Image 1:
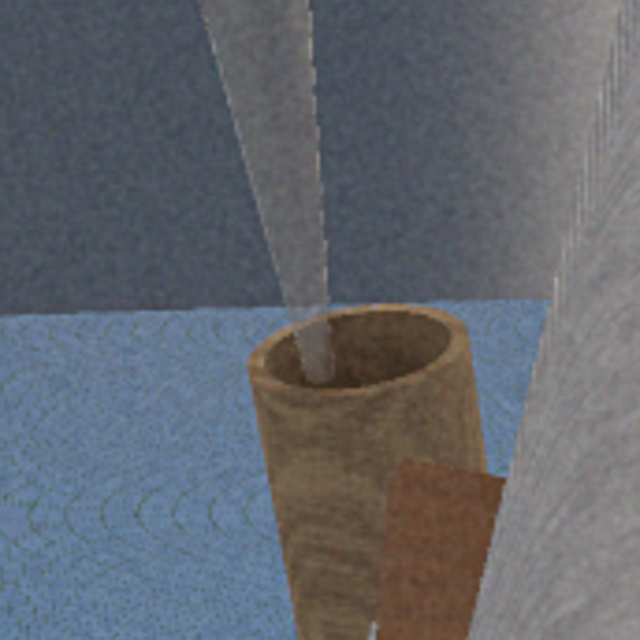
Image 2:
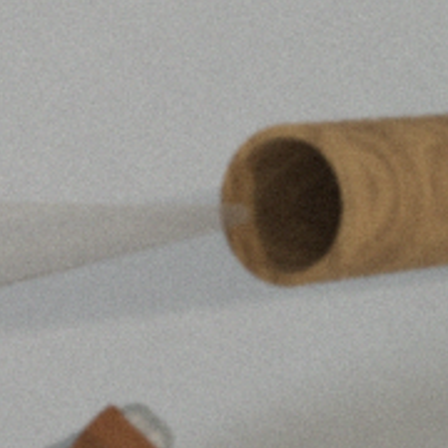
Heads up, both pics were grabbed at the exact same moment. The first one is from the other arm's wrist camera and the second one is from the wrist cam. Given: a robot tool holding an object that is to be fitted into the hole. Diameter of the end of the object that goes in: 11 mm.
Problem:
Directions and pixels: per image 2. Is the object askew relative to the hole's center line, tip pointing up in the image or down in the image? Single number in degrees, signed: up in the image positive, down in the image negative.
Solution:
1
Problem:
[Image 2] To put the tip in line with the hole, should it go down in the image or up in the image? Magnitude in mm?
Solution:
up, 0.5 mm
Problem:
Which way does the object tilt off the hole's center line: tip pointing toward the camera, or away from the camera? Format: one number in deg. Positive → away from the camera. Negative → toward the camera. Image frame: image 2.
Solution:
-1
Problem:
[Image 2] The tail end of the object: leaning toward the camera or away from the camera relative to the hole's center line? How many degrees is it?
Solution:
away, 1°
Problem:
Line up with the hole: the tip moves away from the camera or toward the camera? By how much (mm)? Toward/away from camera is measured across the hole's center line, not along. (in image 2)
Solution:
toward, 5.9 mm
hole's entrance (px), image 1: x=358, y=348
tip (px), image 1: x=320, y=376
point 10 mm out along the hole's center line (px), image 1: x=339, y=239
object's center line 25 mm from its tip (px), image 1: x=270, y=89
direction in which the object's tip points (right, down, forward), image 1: [0.11, 0.90, 0.42]
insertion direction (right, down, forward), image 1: [0.11, 0.91, 0.40]
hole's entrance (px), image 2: x=283, y=206
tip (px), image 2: x=242, y=214
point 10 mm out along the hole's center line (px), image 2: x=221, y=212
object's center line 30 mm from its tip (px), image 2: x=45, y=239
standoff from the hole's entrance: 0.2 mm
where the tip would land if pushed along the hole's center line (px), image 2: x=243, y=214
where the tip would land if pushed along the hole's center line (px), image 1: x=320, y=378
